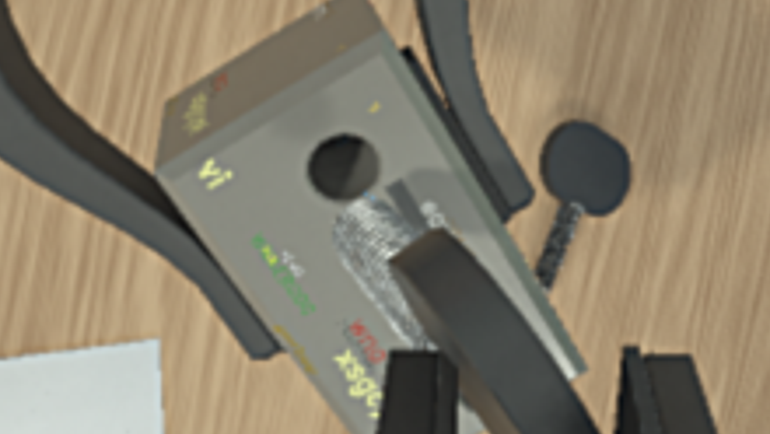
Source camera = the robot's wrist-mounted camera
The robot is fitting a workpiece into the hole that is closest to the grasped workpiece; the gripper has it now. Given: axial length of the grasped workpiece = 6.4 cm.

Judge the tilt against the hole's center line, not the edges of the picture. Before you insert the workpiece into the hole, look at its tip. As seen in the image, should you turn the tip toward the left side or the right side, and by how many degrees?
The right side, 12 degrees
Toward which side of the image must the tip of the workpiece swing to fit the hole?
Right
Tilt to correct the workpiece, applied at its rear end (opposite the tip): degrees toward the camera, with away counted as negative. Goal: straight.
3°
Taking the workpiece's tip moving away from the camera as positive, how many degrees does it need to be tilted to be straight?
3°
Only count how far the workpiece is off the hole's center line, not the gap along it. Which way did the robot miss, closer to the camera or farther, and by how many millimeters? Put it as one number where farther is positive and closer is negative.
+3.0 mm
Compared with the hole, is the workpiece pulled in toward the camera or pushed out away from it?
Pushed out
